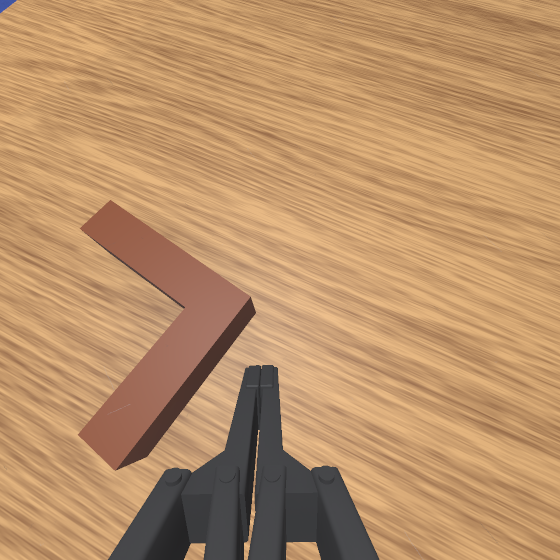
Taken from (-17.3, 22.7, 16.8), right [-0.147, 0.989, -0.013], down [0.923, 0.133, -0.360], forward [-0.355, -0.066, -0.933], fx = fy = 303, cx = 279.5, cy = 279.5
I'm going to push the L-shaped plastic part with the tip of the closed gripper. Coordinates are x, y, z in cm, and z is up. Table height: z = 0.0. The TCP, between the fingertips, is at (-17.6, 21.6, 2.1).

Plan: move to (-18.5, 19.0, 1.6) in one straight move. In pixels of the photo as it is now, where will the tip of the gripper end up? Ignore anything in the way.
(213, 357)

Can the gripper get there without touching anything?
No.

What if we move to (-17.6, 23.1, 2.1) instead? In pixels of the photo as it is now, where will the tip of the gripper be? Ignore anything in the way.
(294, 390)
